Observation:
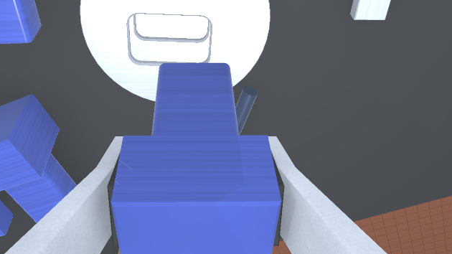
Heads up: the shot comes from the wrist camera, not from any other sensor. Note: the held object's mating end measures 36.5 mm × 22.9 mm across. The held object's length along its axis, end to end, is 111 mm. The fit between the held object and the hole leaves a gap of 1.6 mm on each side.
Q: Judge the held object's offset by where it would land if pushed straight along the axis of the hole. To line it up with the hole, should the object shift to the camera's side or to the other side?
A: the camera's side
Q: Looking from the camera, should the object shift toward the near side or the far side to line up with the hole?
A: Near side
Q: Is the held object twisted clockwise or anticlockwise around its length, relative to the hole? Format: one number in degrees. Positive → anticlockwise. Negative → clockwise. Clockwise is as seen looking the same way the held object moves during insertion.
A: 2
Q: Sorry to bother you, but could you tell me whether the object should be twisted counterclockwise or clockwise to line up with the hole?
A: Clockwise
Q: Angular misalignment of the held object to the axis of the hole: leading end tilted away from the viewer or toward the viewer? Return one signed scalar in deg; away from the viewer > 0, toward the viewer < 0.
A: 0
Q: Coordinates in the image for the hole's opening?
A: [169, 41]
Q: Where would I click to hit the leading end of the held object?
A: [194, 81]
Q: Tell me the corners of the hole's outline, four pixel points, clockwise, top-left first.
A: [127, 14], [211, 17], [208, 66], [130, 63]
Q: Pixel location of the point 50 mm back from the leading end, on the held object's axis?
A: [195, 141]
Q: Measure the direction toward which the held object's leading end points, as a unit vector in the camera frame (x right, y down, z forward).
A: [-0.01, -0.65, 0.76]
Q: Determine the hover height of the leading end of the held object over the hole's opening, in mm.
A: 1.6 mm
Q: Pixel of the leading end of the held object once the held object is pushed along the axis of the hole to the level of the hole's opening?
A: [194, 79]
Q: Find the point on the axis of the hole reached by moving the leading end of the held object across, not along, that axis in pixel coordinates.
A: [169, 42]
